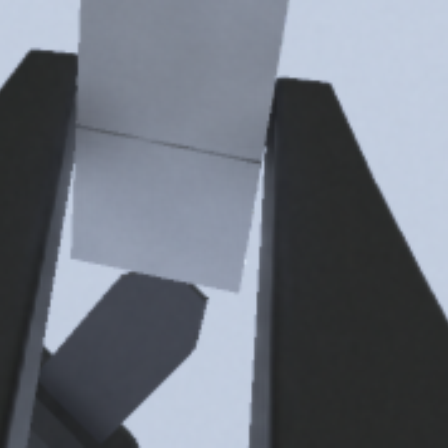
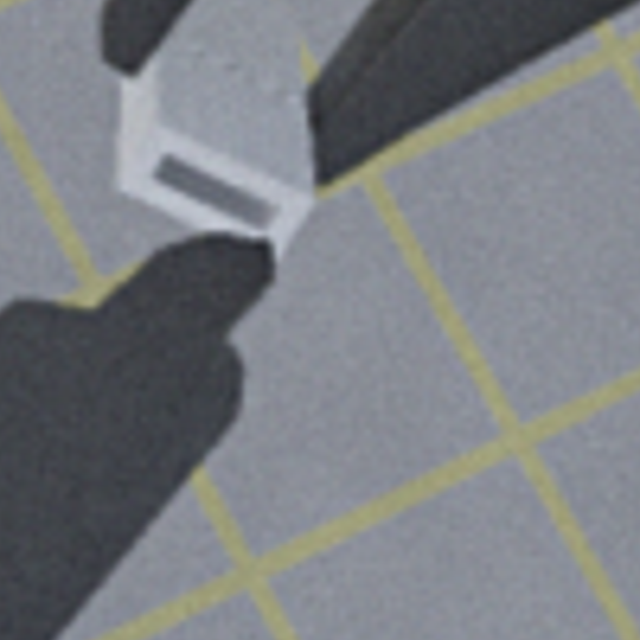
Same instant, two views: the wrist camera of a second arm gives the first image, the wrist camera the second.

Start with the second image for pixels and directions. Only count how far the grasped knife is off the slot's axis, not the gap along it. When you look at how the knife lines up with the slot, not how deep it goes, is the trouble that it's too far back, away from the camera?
Yes

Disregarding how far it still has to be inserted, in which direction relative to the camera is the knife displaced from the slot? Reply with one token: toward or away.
away

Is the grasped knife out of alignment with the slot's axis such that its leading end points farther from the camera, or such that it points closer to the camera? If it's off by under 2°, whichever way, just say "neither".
Farther

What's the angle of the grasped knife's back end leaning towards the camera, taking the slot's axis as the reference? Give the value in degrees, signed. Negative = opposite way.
+11

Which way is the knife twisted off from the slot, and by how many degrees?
Counterclockwise, 25°

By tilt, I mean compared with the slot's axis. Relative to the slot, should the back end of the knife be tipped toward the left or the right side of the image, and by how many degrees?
Toward the right side, 18 degrees

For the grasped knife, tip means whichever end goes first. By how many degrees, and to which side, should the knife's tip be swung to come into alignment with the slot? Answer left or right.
18 degrees, left
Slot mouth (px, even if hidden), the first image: (161, 243)
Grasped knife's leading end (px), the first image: (186, 280)
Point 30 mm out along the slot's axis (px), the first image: (145, 399)
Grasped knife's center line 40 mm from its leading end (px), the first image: (45, 433)
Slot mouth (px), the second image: (216, 193)
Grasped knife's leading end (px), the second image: (243, 237)
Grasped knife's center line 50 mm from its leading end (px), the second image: (39, 443)
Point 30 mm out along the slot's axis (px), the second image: (220, 362)
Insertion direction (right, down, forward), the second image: [0.11, -0.59, 0.80]
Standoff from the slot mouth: 6 mm
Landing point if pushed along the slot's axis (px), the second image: (242, 208)
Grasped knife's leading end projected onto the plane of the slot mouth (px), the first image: (190, 247)

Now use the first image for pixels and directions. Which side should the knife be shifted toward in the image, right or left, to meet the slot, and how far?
Left, 3 mm

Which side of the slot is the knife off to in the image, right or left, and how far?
Right, 3 mm
